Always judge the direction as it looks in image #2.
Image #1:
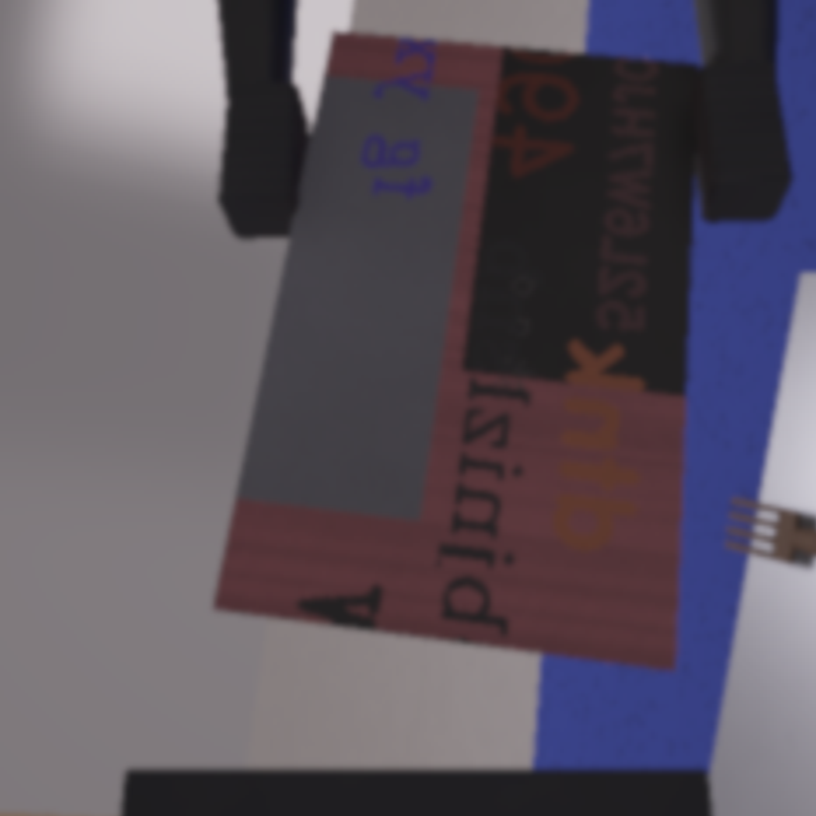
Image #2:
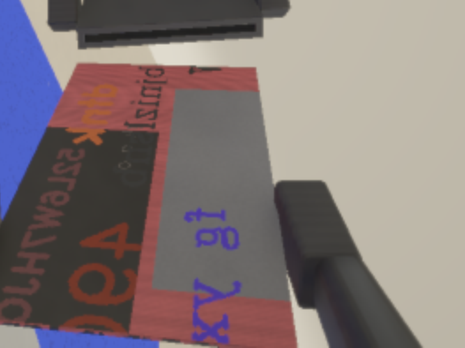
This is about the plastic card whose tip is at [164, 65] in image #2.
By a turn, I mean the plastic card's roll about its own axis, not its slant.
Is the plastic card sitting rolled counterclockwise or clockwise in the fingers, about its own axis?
counterclockwise
